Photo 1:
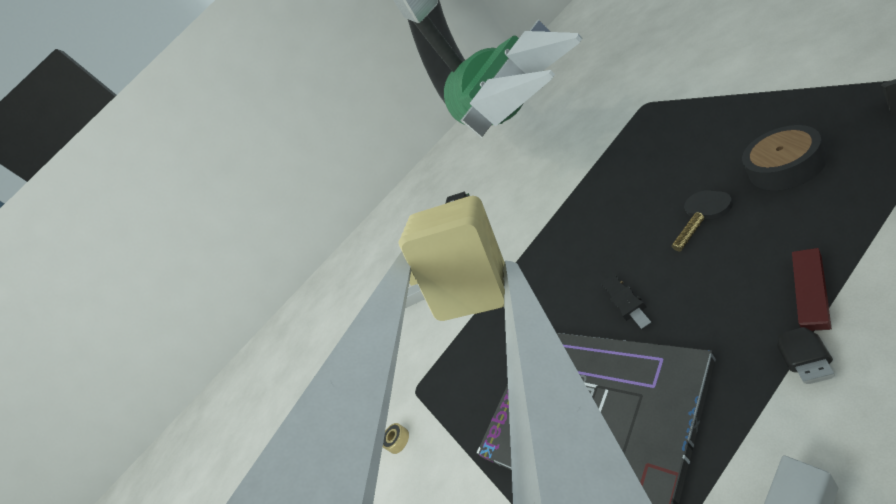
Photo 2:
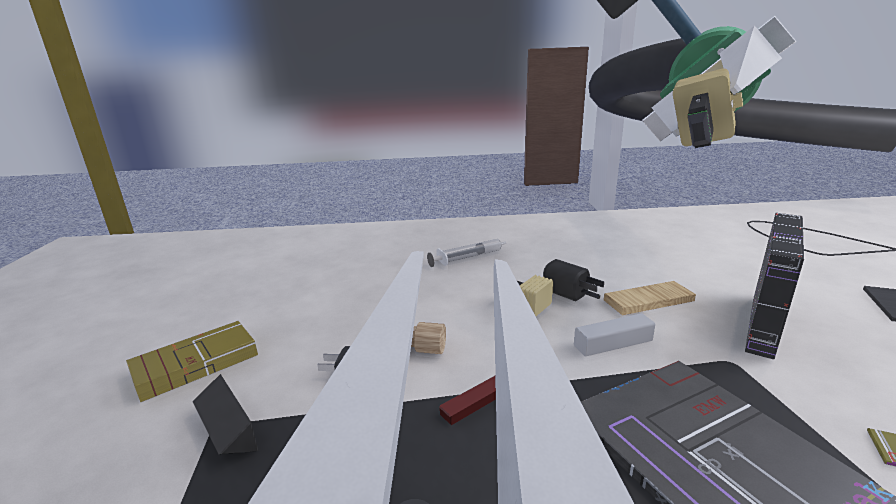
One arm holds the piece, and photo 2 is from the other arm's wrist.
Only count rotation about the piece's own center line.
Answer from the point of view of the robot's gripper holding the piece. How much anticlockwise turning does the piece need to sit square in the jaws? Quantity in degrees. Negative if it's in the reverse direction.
-27

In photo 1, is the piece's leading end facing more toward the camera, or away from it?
away
